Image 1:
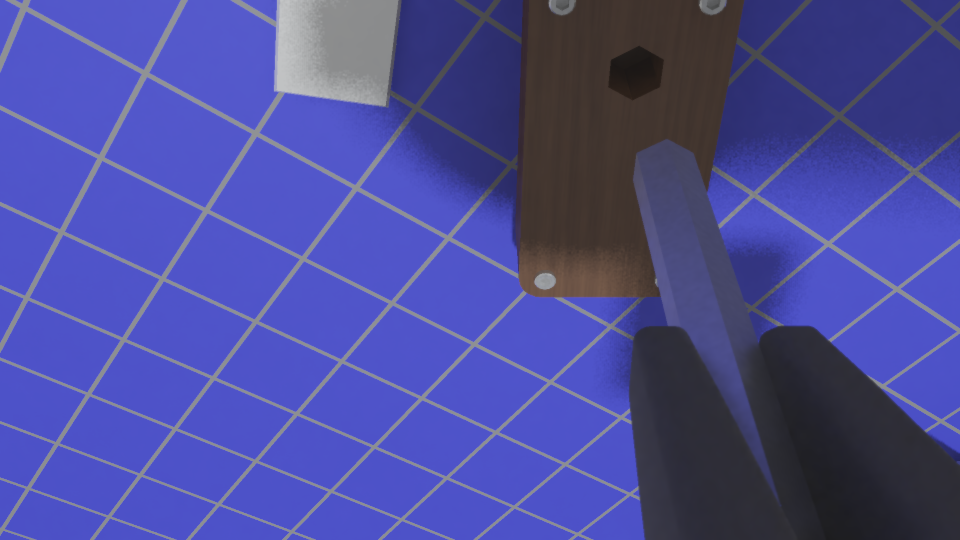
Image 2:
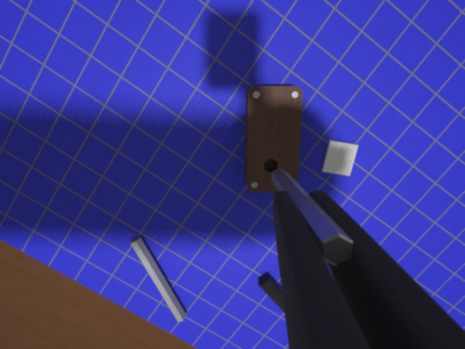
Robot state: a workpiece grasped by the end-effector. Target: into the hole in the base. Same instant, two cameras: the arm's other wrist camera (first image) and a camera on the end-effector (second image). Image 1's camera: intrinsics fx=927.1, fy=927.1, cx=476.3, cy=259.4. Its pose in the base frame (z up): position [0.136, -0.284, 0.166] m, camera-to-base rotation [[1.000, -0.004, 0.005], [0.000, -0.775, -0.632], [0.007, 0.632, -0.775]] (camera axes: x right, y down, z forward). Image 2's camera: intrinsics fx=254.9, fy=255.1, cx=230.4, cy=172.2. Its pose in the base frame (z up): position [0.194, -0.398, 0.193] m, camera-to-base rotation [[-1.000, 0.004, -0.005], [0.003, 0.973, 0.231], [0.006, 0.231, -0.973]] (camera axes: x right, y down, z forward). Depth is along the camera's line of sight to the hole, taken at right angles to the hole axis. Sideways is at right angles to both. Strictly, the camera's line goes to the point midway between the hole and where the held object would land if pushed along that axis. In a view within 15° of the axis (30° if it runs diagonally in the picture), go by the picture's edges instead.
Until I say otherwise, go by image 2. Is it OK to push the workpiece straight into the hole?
Yes. It's lined up and straight, so push it straight in.
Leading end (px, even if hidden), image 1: (662, 164)
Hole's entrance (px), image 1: (635, 73)
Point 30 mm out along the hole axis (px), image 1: (663, 167)
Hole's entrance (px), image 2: (270, 165)
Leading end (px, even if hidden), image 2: (278, 175)
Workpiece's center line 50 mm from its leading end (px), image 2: (302, 206)
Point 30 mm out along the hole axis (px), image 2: (279, 176)
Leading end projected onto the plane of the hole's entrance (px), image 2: (270, 165)
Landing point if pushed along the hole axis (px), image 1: (635, 74)
